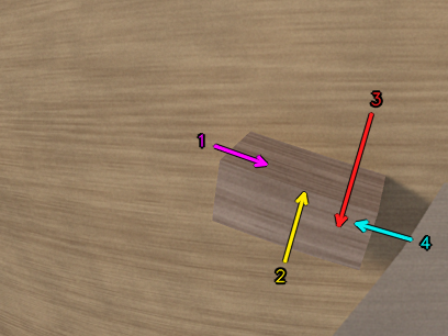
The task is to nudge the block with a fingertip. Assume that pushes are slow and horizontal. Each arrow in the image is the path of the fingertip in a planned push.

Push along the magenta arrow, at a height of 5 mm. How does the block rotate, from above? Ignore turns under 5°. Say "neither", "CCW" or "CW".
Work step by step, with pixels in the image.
The push goes from (215, 146) to (265, 164).
In the image, it goes mostly right.
The center of mass is at (300, 198). Projected to the push's height, it's at (308, 184).
The push's line passes through the center of mass.
Pushing right, through the center of mass, slides it with almost no turn.
Answer: neither
